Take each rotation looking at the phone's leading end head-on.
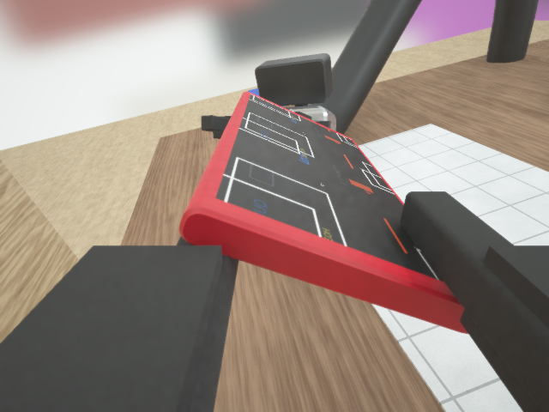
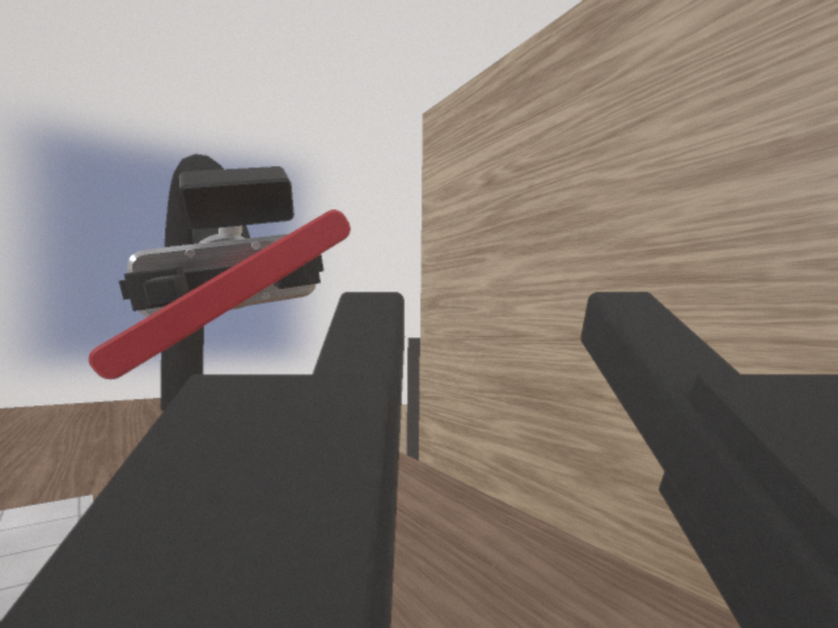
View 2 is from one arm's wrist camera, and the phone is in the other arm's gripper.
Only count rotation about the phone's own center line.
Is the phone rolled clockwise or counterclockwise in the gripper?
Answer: counterclockwise
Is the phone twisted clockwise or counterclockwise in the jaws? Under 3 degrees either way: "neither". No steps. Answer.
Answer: counterclockwise
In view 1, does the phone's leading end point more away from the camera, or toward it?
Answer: away
